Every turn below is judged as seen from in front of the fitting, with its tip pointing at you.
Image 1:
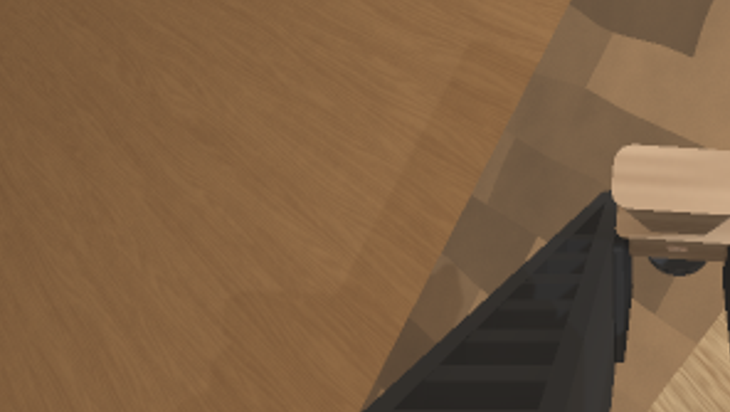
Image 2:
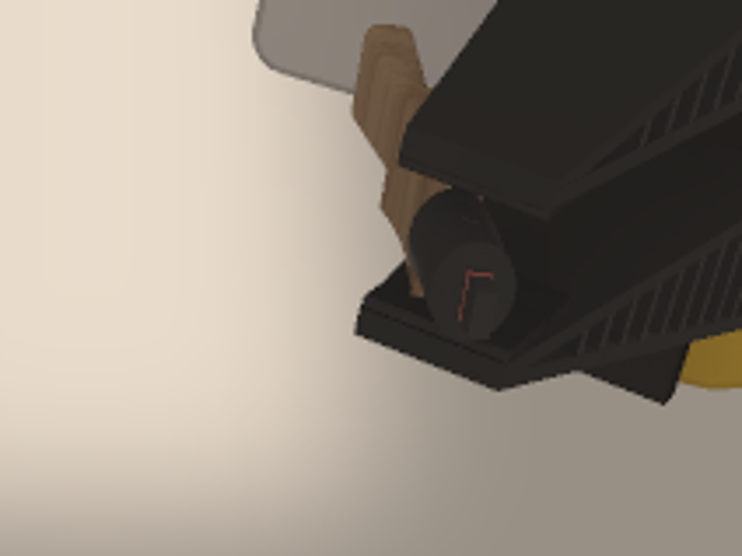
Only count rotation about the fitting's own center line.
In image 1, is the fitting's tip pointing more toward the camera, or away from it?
away

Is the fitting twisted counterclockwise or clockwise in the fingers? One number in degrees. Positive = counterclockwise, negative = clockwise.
4

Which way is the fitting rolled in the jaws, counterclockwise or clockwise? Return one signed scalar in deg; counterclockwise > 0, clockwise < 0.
4
